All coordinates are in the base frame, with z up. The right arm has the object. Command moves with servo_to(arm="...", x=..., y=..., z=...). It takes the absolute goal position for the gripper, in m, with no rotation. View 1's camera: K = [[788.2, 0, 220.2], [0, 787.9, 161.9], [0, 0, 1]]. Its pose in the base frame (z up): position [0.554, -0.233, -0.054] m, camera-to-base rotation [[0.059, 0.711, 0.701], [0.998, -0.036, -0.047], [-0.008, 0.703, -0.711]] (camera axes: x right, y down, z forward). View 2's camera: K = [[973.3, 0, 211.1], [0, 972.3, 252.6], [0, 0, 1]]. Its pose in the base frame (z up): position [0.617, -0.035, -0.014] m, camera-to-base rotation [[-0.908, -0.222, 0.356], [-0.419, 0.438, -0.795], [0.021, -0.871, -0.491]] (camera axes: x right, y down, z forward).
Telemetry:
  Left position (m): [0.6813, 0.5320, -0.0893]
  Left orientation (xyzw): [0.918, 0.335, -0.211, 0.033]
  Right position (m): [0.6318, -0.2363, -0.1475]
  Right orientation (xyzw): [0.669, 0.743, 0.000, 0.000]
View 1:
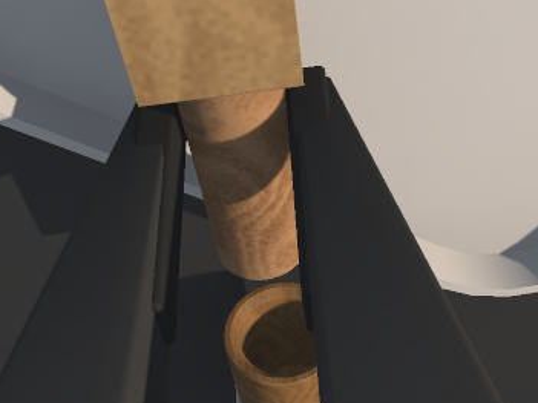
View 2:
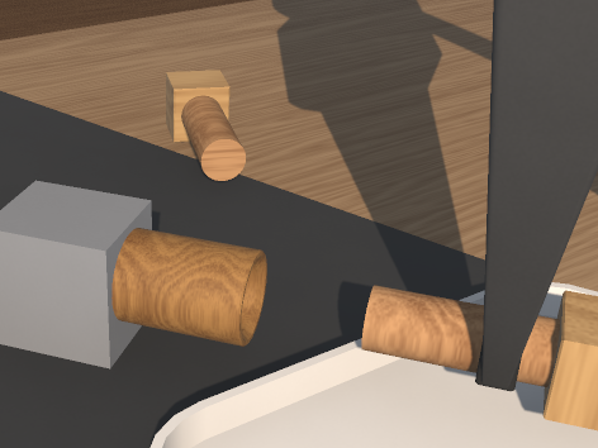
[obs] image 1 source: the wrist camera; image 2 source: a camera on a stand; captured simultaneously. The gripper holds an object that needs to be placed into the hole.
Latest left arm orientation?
[0.918, 0.335, -0.211, 0.033]

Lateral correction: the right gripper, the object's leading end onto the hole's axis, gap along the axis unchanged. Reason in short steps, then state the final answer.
Now at [0.6318, -0.2363, -0.1475]
Move by [0.0000, 0.0005, -0.0007]
x: 0.6318 + 0.0000 = 0.6318
y: -0.2363 + 0.0005 = -0.2358
z: -0.1475 - 0.0007 = -0.1482
So: servo_to(arm="right", x=0.6318, y=-0.2358, z=-0.1482)

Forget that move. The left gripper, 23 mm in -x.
servo_to(arm="left", x=0.6583, y=0.5320, z=-0.0893)
